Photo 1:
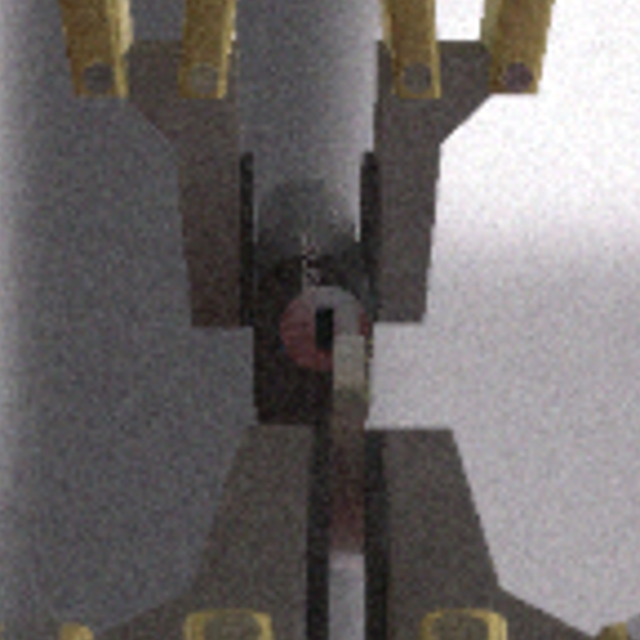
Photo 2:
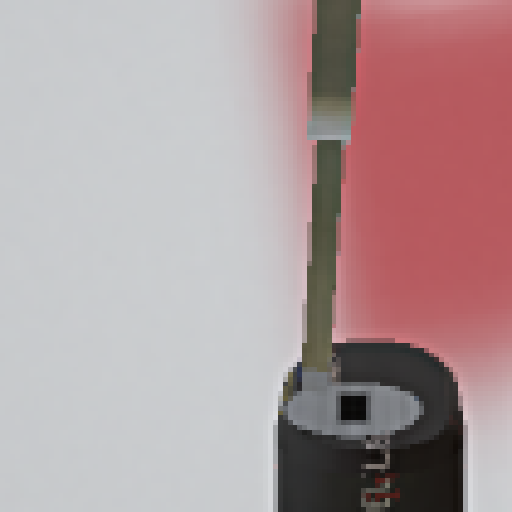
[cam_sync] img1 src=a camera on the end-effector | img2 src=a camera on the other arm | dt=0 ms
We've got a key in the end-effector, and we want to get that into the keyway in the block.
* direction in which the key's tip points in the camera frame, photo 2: [-0.07, 0.97, 0.25]
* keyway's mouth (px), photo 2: (353, 408)

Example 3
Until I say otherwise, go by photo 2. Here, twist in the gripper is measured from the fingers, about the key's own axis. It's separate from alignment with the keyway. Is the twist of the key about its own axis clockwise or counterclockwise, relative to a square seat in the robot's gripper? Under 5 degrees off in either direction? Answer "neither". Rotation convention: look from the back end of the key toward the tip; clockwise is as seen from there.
neither

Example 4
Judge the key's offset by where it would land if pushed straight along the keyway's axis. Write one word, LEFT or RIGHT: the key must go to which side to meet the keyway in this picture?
RIGHT

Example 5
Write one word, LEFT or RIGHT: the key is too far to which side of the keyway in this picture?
LEFT
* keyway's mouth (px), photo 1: (324, 328)
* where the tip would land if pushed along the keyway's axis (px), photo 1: (348, 321)
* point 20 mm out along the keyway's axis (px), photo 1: (331, 389)
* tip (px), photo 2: (315, 388)

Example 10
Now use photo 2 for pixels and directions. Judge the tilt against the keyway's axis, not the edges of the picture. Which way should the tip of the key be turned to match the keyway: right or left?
Right

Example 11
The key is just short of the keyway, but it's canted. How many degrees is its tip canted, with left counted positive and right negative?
+4°

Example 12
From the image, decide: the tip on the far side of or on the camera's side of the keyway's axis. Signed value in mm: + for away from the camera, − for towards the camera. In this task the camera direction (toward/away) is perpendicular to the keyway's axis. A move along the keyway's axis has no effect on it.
-1

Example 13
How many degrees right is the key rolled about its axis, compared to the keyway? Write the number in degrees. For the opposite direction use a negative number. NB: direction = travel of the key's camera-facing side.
0

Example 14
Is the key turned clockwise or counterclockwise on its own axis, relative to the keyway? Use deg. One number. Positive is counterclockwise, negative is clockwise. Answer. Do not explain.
0
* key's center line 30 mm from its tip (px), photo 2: (336, 59)
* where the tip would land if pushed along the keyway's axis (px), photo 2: (315, 412)
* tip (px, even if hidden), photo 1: (349, 328)

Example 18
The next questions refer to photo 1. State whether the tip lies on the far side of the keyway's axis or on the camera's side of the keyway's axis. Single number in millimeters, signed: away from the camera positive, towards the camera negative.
0
